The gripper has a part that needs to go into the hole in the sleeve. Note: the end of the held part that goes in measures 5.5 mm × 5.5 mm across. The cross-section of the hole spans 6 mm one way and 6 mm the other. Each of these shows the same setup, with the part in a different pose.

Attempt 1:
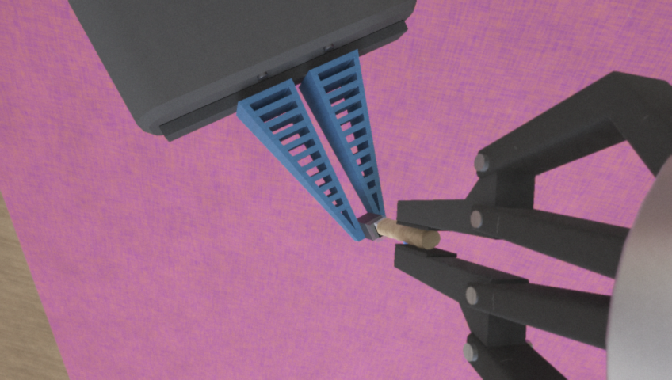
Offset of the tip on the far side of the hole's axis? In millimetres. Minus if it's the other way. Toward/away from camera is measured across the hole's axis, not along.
-1.5
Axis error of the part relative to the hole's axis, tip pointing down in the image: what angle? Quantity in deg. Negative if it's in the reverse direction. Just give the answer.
-1
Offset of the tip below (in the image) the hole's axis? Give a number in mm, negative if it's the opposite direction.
-1.6
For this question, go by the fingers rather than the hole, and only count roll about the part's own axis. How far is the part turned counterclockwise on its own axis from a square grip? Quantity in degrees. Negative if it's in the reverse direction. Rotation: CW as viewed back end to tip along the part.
+30
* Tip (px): (381, 225)
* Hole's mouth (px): (382, 229)
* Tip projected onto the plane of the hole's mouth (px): (380, 225)

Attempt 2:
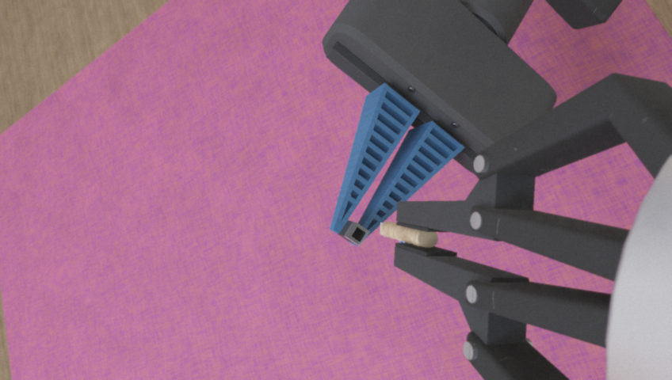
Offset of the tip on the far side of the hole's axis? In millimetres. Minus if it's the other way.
+1.7
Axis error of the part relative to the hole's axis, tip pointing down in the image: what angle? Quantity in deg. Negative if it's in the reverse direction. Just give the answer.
0
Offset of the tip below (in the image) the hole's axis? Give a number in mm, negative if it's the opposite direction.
-6.6
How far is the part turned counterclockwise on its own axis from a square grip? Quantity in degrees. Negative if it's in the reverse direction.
+1
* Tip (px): (385, 228)
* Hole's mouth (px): (358, 234)
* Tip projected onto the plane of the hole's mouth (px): (364, 223)

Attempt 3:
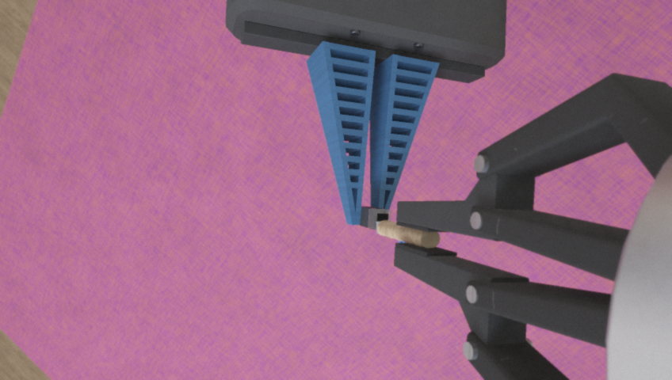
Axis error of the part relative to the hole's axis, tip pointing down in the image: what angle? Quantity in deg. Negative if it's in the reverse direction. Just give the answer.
+1
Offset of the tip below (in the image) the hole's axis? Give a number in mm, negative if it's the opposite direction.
+3.4
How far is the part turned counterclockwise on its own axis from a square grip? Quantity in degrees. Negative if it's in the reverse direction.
+6
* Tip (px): (381, 226)
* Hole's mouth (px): (382, 219)
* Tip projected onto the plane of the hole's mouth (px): (381, 226)

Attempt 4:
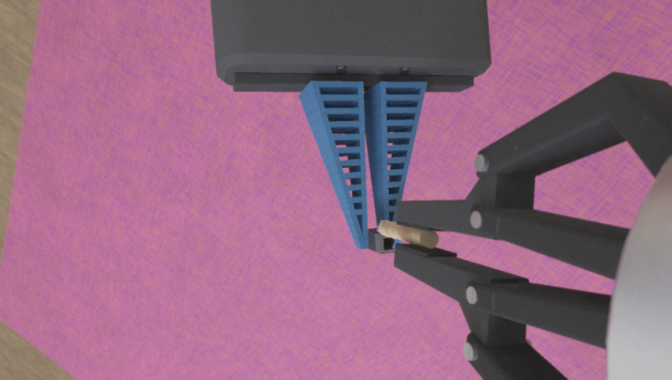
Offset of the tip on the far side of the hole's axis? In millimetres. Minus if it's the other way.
-8.7
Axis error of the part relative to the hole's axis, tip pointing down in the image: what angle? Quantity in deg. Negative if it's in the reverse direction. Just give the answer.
+1
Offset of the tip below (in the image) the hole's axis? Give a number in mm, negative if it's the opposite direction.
-6.5
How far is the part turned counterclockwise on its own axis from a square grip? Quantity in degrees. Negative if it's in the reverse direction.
-21
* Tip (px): (383, 227)
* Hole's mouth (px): (389, 243)
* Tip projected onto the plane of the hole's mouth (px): (377, 226)

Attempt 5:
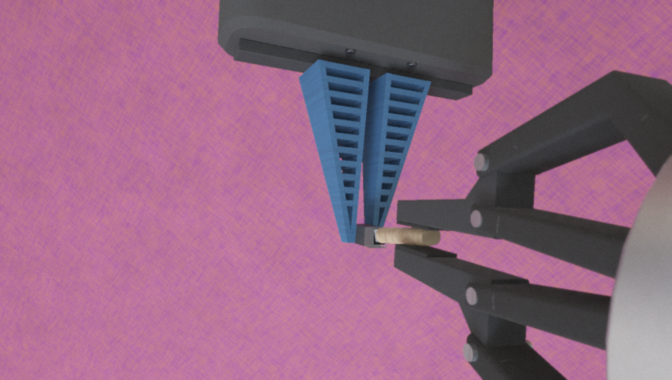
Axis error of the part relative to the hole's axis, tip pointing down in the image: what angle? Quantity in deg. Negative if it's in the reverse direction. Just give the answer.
+5
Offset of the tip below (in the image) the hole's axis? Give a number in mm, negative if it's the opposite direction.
-1.6
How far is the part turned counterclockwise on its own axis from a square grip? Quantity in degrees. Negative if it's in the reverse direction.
+9
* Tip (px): (380, 234)
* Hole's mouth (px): (379, 238)
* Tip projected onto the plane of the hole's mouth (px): (379, 234)

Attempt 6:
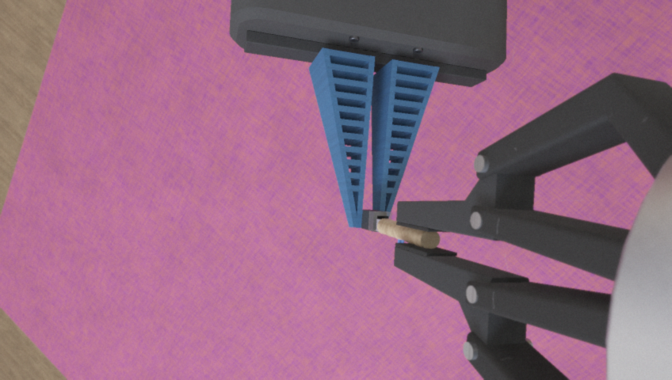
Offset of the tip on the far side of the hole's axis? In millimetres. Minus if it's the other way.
-1.0
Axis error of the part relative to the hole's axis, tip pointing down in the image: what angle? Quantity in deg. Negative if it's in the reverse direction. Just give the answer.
-1
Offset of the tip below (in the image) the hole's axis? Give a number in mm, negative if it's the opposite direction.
+1.5
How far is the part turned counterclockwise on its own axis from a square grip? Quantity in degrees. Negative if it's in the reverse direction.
0
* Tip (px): (381, 225)
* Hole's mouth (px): (382, 222)
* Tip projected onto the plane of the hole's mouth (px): (380, 224)

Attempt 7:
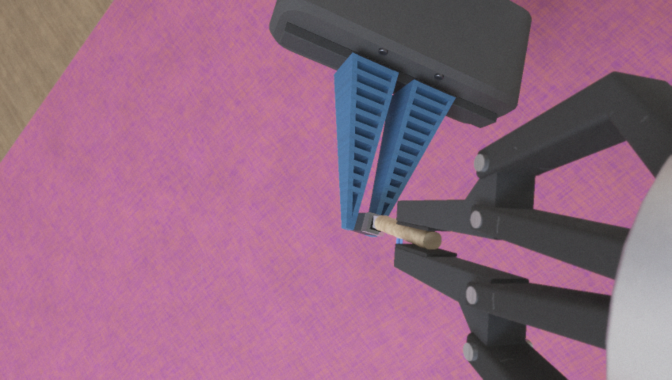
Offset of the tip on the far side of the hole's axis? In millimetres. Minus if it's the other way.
-0.9
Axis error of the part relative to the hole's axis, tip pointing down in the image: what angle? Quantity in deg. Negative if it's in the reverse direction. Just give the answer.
-8
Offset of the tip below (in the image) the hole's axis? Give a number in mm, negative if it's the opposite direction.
-1.4
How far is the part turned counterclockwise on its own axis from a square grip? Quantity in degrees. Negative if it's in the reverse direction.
0
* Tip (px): (378, 221)
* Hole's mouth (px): (376, 224)
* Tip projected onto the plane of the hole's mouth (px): (375, 221)

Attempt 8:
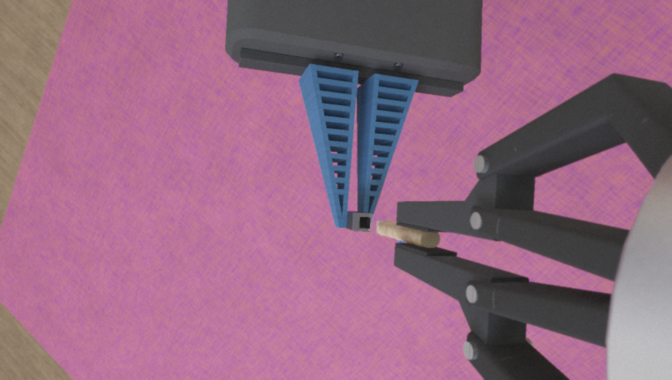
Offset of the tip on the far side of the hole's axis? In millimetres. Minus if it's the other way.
0.0
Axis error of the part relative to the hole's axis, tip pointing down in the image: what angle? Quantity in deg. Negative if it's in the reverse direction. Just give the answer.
0
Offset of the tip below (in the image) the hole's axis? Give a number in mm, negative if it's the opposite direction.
0.0
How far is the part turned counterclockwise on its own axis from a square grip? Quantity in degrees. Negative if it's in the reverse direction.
0
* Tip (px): (381, 226)
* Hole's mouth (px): (364, 222)
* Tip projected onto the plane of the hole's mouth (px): (364, 222)
